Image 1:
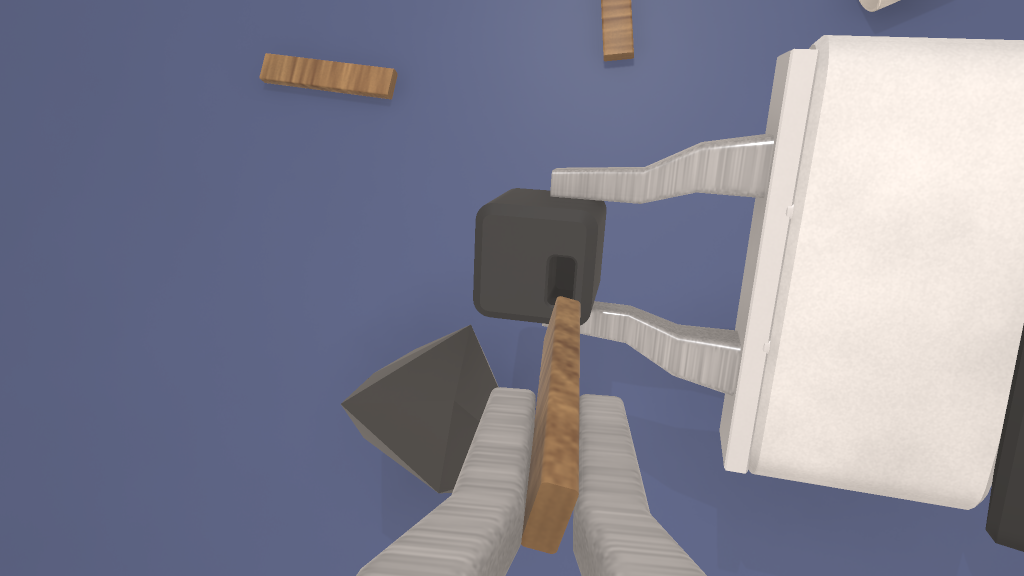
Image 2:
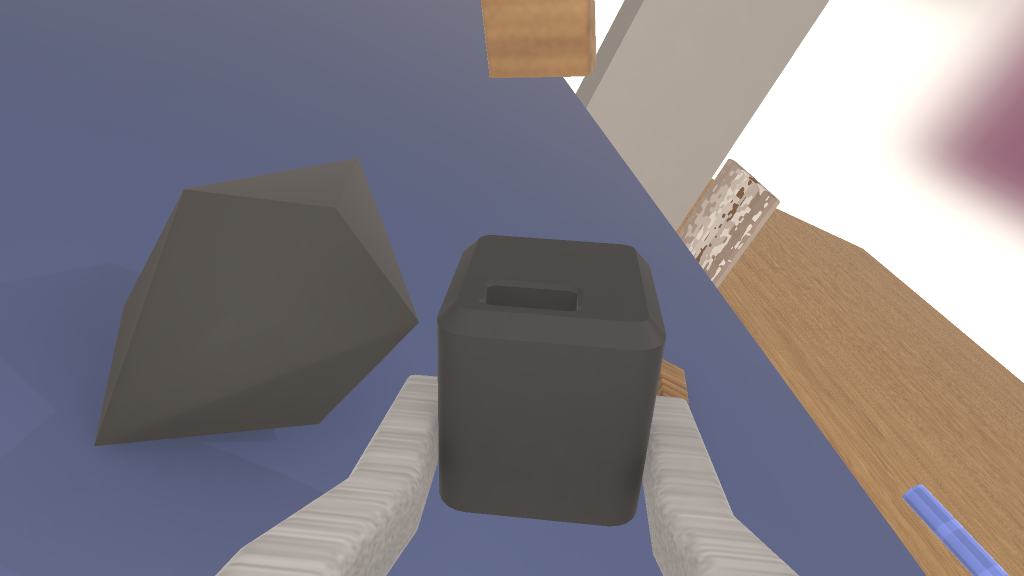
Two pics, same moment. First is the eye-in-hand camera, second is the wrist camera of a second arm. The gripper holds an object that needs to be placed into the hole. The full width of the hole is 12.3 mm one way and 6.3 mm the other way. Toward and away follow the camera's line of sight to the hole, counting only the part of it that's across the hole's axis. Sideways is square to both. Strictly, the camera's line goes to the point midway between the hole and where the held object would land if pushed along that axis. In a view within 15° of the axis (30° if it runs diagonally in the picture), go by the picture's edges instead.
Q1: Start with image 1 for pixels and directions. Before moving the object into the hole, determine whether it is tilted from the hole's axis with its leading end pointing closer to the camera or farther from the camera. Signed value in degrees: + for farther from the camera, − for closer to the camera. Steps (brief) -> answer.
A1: Leading end at [561, 322]
50 mm back along its center line: [550, 496]
If it were straight, that would be at [509, 448]
The difference has a component of 28.3 px farther from the camera
At about 6.78 px/mm, that's 28.3 / 6.78 = 4.2 mm
Its tail end leans asin(4.2 / 50) = 5° that way, so its leading end points closer to the camera
=> -5

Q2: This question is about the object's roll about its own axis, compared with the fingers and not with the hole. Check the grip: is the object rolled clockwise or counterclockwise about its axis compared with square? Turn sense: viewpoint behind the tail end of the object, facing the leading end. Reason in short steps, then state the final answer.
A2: Across its leading end, its midline runs from [550, 319] to [573, 325]
Square in the fingers, that would run from [549, 321] to [573, 323]
So it's rolled about 13° clockwise
=> Clockwise

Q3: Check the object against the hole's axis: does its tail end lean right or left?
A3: Right

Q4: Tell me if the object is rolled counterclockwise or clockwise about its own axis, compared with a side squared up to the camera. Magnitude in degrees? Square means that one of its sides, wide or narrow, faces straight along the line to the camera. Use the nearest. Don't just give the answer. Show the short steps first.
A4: Across its leading end, its midline runs from [550, 319] to [573, 325]
Square to the camera, that would run from [549, 321] to [573, 323]
So it's rolled about 13° clockwise
=> 13° clockwise

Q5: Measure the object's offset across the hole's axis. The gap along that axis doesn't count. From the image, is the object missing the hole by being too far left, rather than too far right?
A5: No

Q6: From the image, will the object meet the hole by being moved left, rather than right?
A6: Yes

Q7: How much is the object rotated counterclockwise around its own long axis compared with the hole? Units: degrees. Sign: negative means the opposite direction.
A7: -13

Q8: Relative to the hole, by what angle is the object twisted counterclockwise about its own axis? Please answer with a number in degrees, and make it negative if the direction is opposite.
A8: -13
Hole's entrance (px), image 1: [560, 282]
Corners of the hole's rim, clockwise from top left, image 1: [549, 256], [575, 258], [571, 307], [546, 305]
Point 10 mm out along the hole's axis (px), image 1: [554, 293]
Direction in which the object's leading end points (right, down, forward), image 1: [0.10, -0.40, 0.91]
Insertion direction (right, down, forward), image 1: [0.21, -0.27, 0.94]
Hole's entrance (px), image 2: [531, 294]
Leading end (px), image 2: [543, 71]
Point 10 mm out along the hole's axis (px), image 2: [535, 222]
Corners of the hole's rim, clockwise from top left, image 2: [487, 280], [578, 287], [578, 309], [481, 302]
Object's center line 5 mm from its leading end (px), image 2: [539, 20]
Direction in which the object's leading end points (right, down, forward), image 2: [0.10, 0.84, 0.53]
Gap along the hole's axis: 28.6 mm
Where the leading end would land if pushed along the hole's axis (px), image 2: [528, 309]
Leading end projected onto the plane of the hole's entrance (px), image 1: [577, 284]
